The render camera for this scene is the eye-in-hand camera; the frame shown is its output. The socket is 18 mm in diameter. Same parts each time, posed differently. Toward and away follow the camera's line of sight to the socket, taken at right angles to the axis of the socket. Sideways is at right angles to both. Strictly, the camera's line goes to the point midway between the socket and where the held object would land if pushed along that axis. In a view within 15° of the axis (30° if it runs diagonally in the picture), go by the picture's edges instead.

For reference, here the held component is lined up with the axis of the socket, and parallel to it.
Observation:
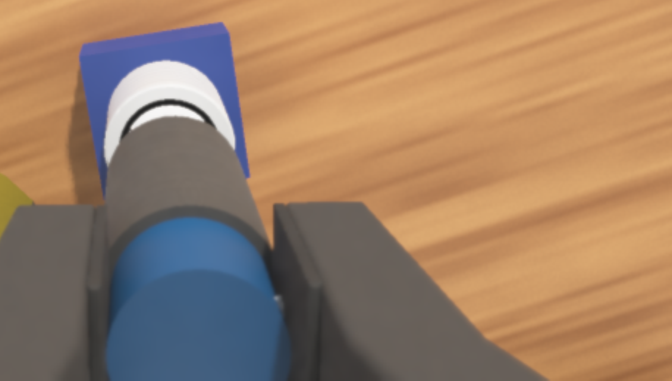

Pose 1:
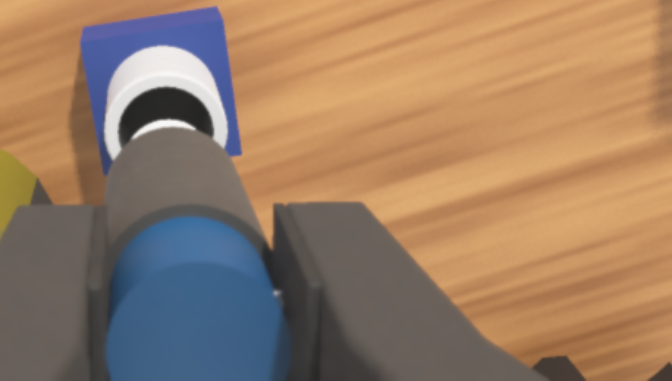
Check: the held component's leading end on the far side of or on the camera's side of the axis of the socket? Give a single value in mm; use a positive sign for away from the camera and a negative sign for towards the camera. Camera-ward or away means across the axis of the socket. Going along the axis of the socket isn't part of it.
+2

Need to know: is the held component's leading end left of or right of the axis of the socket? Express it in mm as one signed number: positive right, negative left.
0
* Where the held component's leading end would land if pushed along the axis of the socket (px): (165, 142)

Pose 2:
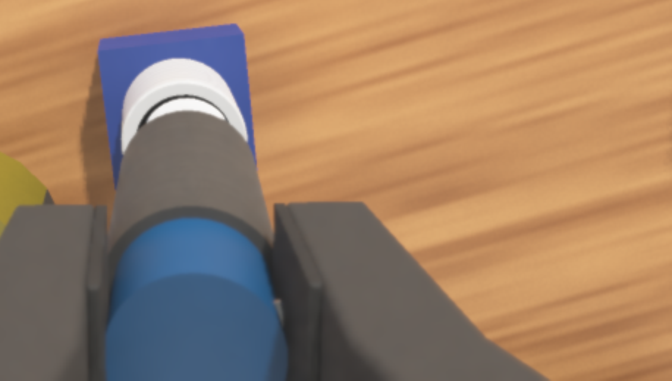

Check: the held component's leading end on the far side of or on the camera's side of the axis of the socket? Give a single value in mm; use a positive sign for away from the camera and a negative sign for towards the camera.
-2

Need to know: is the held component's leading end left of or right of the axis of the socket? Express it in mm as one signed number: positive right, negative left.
0
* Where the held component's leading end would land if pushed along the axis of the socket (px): (184, 131)

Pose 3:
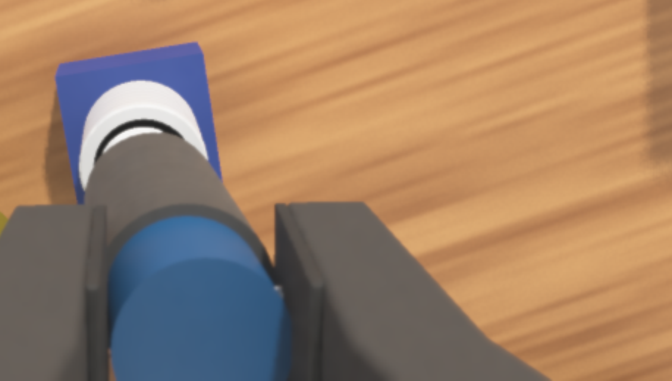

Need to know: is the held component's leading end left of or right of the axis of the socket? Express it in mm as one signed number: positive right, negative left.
0
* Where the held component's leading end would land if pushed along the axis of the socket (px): (142, 168)

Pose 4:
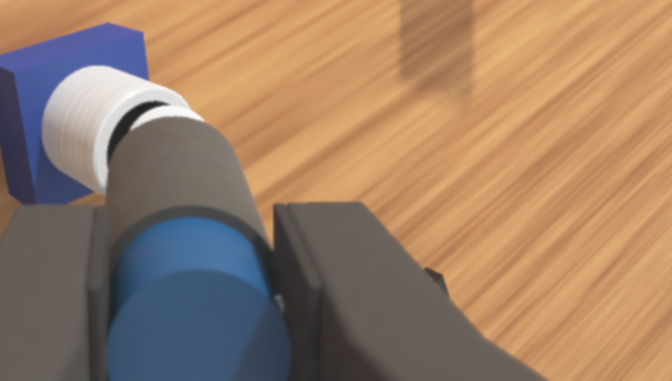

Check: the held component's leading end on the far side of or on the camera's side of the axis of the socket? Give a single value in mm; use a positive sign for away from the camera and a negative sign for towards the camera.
-1

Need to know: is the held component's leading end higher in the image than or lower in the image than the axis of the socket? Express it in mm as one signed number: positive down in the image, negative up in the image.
-2
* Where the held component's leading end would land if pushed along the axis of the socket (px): (147, 138)

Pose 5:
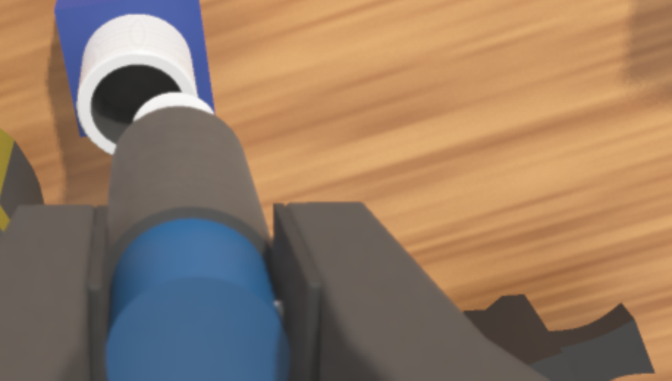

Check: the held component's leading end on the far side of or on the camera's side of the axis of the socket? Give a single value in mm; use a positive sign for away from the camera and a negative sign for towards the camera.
-1

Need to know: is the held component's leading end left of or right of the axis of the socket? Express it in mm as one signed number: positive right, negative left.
+7
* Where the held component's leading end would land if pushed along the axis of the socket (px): (171, 102)
